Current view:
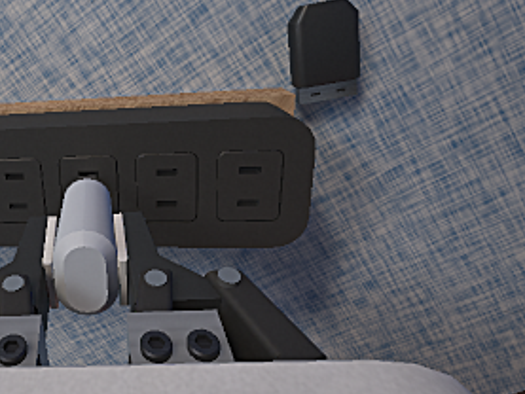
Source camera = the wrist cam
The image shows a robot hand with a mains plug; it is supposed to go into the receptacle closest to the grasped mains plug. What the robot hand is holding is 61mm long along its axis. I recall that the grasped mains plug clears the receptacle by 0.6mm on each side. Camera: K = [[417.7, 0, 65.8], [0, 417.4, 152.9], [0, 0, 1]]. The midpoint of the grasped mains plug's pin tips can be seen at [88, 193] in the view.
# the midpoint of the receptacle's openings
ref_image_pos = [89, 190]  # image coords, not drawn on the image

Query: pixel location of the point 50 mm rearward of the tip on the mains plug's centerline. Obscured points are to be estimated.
[86, 257]
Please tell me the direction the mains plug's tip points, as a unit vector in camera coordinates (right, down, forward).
[0.06, -0.24, 0.97]
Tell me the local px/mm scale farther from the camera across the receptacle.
2.4
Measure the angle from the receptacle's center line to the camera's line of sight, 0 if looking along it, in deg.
24 degrees
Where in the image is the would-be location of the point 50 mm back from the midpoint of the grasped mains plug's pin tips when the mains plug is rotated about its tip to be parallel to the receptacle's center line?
[70, 268]
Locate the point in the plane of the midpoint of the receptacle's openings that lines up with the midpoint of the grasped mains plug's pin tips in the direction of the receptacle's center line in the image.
[89, 190]
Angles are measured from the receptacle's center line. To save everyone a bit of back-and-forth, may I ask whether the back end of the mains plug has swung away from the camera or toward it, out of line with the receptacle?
Toward
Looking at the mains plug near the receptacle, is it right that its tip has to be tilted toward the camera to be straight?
Yes
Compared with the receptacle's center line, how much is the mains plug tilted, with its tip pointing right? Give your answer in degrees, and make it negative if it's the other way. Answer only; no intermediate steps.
-4
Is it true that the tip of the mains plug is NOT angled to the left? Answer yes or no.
no
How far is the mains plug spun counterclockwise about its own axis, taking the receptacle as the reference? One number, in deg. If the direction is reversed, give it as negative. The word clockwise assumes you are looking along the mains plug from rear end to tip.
0
